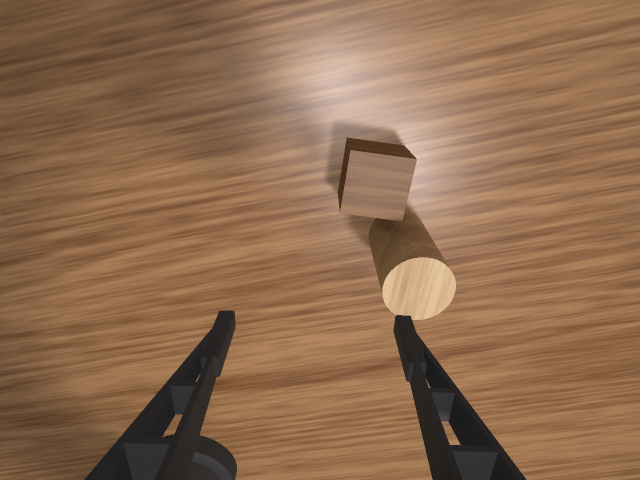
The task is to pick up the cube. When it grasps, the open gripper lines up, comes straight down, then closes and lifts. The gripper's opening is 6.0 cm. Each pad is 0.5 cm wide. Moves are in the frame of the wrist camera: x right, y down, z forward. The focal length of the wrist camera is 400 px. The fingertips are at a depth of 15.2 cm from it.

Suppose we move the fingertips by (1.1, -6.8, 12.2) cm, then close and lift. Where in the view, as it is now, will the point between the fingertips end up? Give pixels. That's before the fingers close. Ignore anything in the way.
(333, 184)

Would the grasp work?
No
